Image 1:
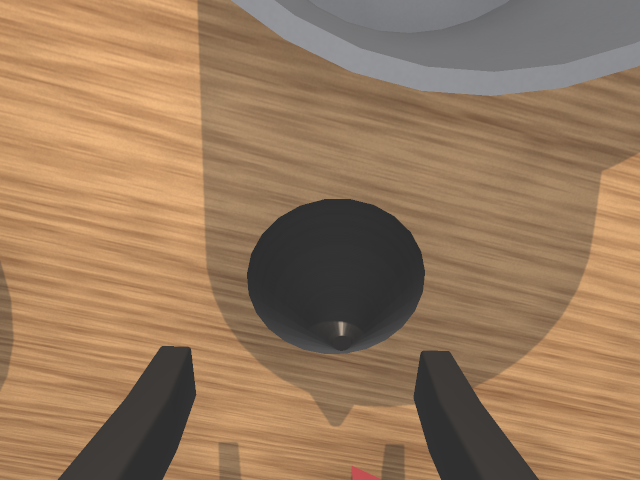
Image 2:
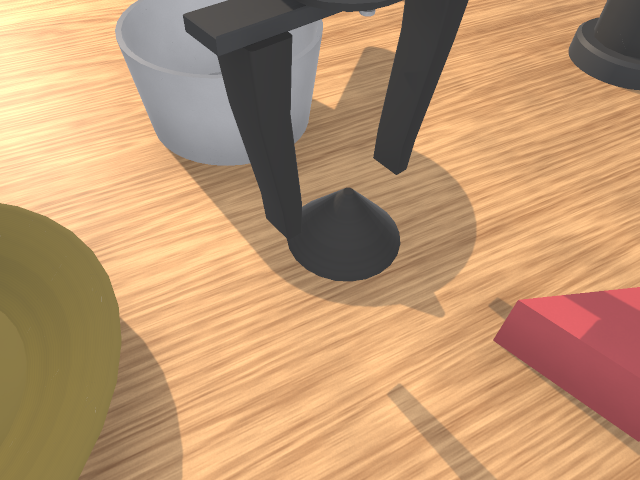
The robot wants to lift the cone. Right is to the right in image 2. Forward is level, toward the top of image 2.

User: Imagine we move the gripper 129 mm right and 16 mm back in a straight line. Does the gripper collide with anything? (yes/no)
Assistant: no
